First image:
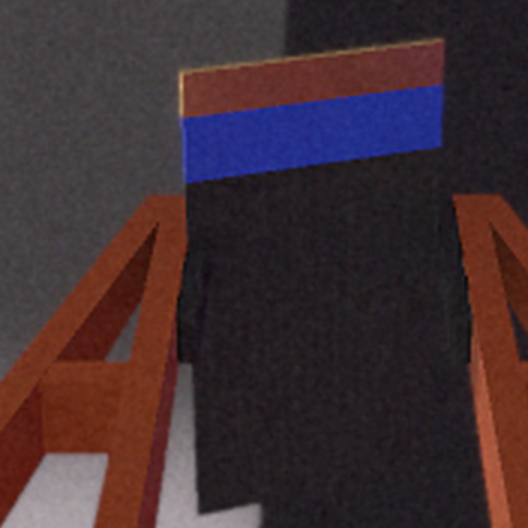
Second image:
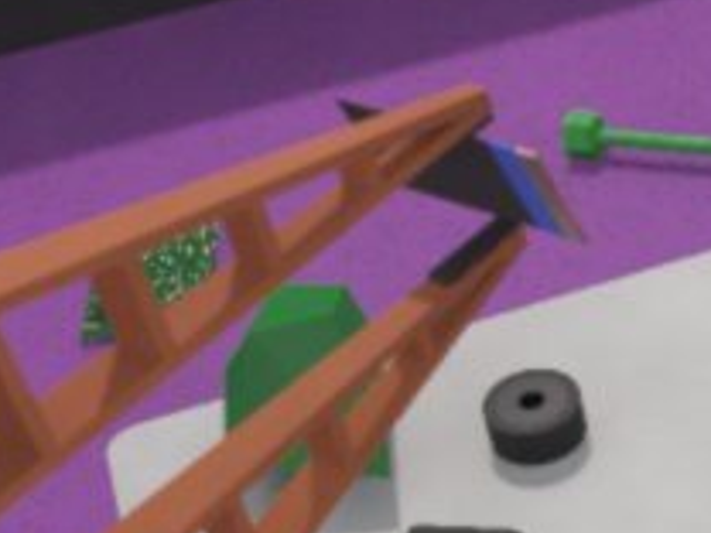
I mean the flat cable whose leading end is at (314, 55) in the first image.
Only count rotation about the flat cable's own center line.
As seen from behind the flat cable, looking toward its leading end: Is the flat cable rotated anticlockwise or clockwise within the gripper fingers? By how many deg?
17° clockwise
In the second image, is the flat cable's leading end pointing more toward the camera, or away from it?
toward
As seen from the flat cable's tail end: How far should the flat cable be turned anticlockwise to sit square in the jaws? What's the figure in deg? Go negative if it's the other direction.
17
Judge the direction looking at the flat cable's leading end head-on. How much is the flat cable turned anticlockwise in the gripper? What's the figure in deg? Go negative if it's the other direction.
17
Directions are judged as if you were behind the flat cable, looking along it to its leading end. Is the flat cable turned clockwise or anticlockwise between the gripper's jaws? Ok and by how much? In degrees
17° clockwise
